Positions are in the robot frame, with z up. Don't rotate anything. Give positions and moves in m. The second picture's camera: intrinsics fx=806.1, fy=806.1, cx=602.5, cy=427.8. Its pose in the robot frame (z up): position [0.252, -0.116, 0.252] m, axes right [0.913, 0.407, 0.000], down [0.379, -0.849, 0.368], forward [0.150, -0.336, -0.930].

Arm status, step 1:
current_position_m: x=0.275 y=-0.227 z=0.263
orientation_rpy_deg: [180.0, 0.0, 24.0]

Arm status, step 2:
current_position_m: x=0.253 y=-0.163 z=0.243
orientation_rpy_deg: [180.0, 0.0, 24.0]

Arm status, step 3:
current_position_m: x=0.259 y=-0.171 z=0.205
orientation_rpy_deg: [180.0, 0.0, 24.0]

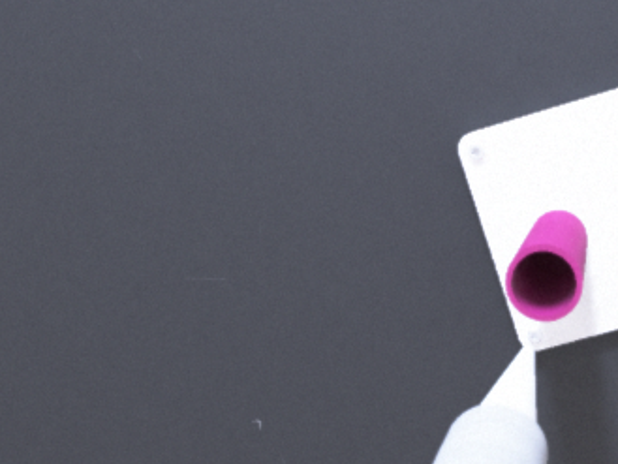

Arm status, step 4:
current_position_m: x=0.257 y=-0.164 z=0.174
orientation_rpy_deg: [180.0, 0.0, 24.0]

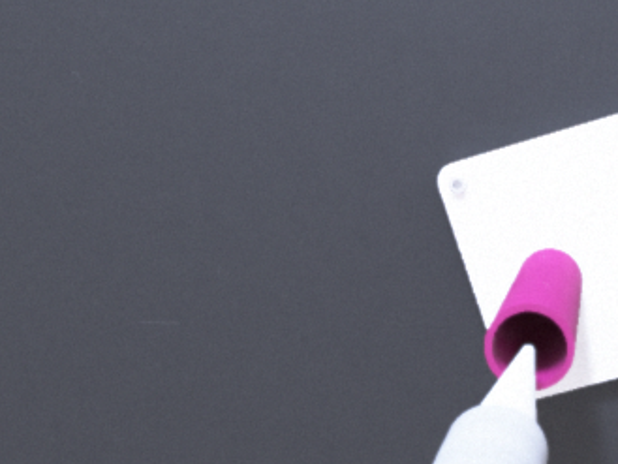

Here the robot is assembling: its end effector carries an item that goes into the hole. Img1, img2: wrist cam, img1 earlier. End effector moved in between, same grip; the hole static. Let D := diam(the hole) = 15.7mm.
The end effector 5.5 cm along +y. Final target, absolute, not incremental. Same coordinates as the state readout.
x=0.257 y=-0.109 z=0.174

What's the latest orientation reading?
[180.0, 0.0, 24.0]

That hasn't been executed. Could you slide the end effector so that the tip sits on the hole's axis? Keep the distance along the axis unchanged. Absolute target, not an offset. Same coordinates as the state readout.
x=0.257 y=-0.164 z=0.174
